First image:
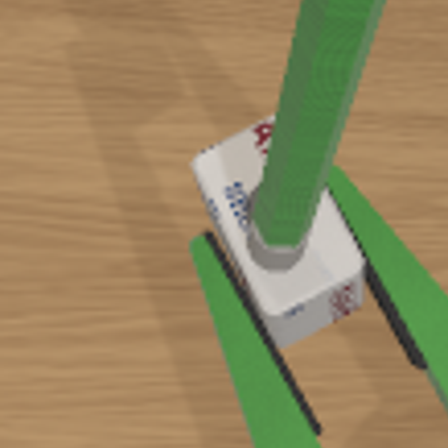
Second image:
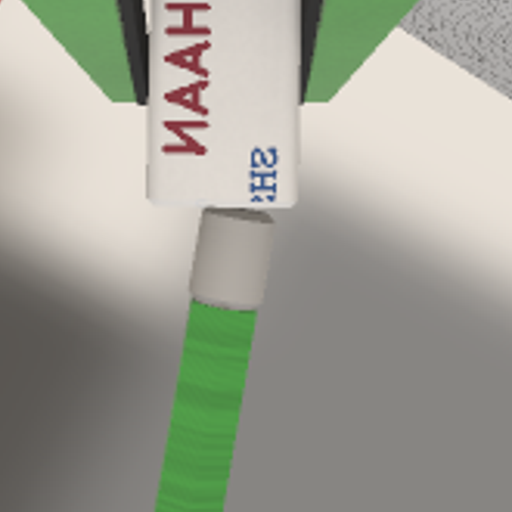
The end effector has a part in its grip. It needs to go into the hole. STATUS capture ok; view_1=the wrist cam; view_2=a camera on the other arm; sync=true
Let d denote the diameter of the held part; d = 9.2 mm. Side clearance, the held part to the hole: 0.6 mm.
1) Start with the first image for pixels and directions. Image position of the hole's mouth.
x=276, y=209
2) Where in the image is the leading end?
x=275, y=245
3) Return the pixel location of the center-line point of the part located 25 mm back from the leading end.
x=290, y=191
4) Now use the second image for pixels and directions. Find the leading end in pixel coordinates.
x=240, y=208
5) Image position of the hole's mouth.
x=215, y=200
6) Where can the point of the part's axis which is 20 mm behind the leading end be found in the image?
x=211, y=371
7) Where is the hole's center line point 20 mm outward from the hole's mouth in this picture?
x=212, y=358
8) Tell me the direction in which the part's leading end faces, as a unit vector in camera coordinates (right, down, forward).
[0.17, -0.98, 0.07]
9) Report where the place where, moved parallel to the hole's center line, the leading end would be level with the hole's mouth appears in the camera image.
x=240, y=203
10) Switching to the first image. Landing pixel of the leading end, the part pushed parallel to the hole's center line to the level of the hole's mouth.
x=275, y=247
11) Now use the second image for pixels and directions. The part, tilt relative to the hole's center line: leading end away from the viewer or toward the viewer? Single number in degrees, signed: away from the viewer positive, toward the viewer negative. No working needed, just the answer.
1
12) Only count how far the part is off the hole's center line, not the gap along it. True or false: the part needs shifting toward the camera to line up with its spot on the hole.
False
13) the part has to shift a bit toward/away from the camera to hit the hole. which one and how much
away, 5 mm
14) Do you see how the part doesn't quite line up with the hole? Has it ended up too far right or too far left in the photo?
It's ended up too far right.
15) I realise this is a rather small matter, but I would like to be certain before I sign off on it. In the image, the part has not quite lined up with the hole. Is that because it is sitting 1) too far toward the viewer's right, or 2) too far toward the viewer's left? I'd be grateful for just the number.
1
